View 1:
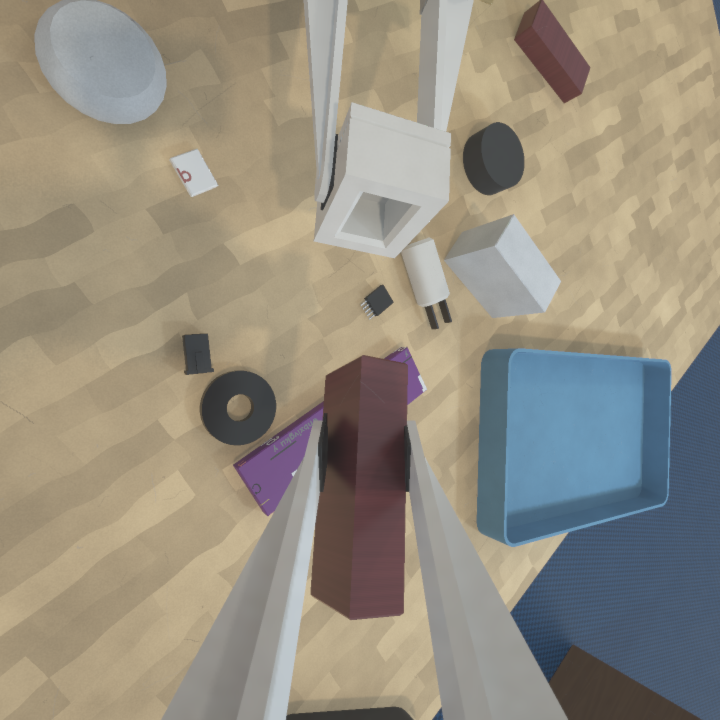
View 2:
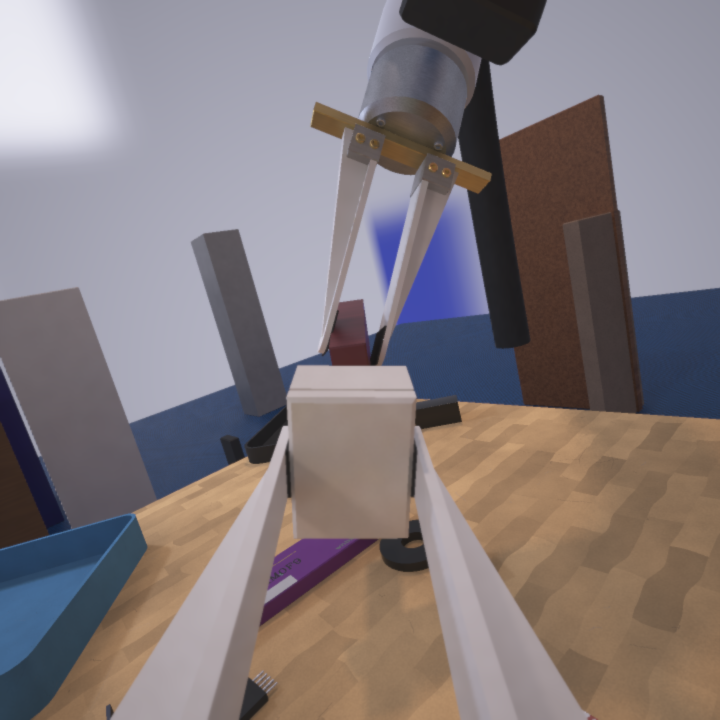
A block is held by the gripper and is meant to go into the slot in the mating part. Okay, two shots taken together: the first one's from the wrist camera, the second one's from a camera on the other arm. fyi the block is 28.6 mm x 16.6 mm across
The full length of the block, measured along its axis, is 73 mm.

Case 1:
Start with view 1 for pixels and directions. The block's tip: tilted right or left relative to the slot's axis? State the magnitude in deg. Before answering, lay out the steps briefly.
Tip at [364, 368]
50 mm back along its center line: [357, 524]
If it were straight, that would be at [354, 523]
The difference has a component of 3.2 px right
At about 3.2 px/mm, that's 3.2 / 3.2 = 1.0 mm
Its rear end leans asin(1.0 / 50) = 1° that way, so its tip points left
Answer: 1° left

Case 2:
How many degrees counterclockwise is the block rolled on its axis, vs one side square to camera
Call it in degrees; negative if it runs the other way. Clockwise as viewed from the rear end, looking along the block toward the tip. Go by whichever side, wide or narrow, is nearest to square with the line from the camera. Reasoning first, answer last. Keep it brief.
Across its tip, its midline runs from [344, 364] to [383, 372]
Square to the camera, that would run from [342, 367] to [386, 369]
So it's rolled about 27° clockwise
Answer: -27

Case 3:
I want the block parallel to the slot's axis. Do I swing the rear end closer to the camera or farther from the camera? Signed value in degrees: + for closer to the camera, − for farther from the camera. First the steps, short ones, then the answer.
If it were straight, the block would be seen about 79° from end-on
It's seen about 74° from end-on
Its rear end leans 79 - 74 = 5° closer to the camera, so its tip points farther from the camera
Answer: -5

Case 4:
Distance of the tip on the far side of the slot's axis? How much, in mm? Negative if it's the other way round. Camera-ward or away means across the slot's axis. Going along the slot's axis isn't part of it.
0.0

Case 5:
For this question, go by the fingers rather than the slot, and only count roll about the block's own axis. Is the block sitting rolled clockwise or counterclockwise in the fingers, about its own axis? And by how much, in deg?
27° clockwise

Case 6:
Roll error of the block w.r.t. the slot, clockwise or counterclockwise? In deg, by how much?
9° clockwise

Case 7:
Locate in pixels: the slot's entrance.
[374, 223]

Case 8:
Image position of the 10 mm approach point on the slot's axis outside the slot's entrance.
[372, 248]

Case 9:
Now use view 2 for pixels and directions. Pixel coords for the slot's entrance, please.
[351, 430]

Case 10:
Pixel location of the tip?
[352, 374]

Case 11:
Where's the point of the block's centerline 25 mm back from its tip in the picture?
[352, 353]

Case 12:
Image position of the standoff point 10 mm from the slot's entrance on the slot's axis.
[351, 417]

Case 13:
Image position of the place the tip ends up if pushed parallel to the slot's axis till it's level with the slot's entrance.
[351, 430]

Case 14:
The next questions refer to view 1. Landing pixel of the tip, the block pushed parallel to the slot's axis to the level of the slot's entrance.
[374, 223]

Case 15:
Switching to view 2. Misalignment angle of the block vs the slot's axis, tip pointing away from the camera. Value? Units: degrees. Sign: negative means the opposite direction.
5
